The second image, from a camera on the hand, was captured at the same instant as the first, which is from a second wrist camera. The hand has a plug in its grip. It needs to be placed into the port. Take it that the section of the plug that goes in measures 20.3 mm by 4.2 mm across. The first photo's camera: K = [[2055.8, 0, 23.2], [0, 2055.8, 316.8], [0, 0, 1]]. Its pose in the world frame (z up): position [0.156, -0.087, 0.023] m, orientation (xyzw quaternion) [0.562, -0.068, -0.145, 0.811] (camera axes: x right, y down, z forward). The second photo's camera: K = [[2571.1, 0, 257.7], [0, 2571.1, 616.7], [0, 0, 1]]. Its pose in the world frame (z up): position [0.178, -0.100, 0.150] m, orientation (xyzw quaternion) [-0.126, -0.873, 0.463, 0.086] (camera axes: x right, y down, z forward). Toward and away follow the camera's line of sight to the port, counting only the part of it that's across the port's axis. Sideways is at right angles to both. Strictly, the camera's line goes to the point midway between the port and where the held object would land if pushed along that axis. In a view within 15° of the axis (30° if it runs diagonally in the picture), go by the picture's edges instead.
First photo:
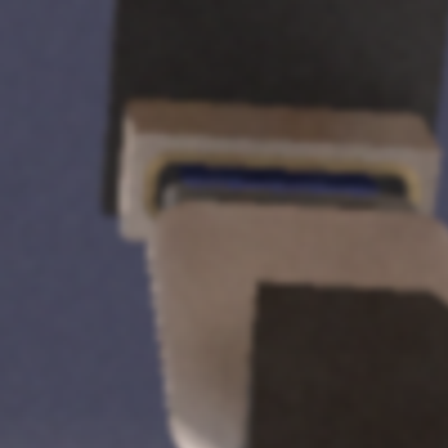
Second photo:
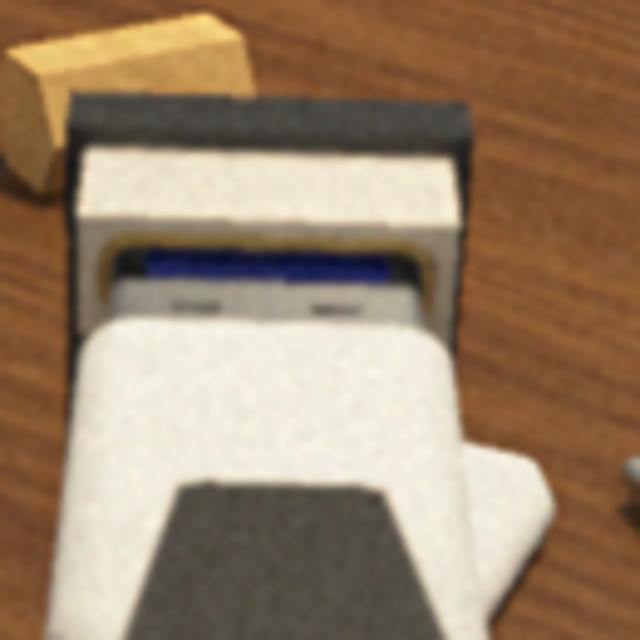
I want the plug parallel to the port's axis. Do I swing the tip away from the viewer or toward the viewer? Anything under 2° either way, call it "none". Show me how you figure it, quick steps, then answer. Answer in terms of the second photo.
If it were straight, the plug would be seen about 27° from end-on
It's seen about 27° from end-on
Its rear end leans 27 - 27 = 0°
Final answer: none
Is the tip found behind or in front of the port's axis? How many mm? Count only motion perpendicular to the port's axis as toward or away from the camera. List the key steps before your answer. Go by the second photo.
The second photo: tip at (265, 310), port at (267, 280)
The first photo: tip at (288, 214), port at (281, 194)
Let g be the gap along the axis, d the offset away from the second photo's camera, and s the offset to the right in the second photo
s ≈ -0.1 mm
In the second photo it looks 1.9 mm out along the axis: 0.44 g + 0.9 d = 1.9
In the first photo it looks 1.7 mm out along the axis: 0.32 g - 0.88 d - 0.34 s = 1.7
Solving: g = 4.7 mm, d = -0.2 mm
Final answer: in front, 0.2 mm
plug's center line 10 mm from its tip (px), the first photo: (303, 256)
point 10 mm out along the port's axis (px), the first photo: (294, 233)
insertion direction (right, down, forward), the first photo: [0.01, -0.36, 0.93]
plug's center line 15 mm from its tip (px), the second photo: (266, 423)
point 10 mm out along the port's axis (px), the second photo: (267, 350)
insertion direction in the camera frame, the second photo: [0.00, -0.56, 0.83]
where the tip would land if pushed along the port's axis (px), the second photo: (265, 278)
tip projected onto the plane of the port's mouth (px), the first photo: (282, 196)
